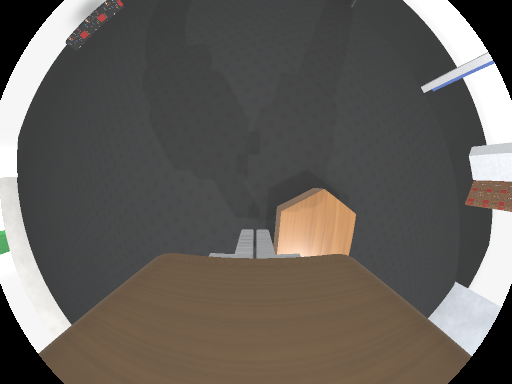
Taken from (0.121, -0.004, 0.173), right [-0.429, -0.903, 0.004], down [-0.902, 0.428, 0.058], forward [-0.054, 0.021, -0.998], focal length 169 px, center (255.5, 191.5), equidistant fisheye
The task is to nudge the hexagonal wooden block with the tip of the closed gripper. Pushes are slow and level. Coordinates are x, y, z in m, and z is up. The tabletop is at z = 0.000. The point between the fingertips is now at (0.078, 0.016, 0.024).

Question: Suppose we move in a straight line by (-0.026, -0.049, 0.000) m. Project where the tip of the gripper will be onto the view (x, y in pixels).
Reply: (312, 234)

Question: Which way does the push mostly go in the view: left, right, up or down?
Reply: right

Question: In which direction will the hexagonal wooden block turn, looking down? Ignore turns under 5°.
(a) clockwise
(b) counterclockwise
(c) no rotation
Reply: c
